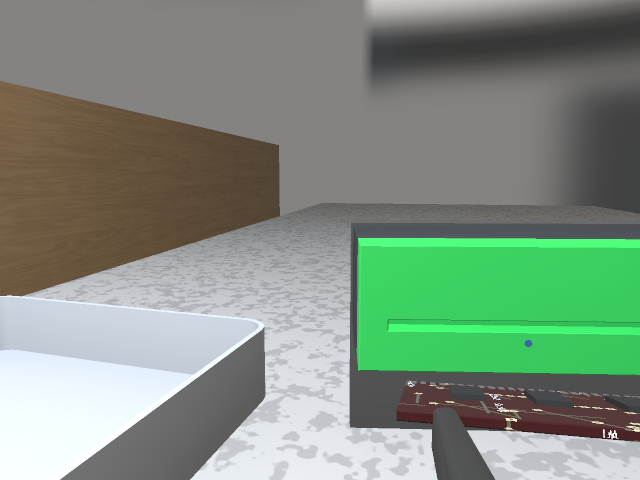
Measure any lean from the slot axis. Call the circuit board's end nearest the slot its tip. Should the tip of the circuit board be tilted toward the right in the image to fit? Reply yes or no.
no

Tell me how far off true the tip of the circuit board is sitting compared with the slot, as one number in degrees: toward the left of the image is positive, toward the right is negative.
-10.4°

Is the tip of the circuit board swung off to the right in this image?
Yes.

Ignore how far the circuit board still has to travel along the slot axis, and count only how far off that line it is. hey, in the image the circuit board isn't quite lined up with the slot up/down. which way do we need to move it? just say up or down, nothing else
up

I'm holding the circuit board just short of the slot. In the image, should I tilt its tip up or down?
Up

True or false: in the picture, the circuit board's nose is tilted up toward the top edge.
False
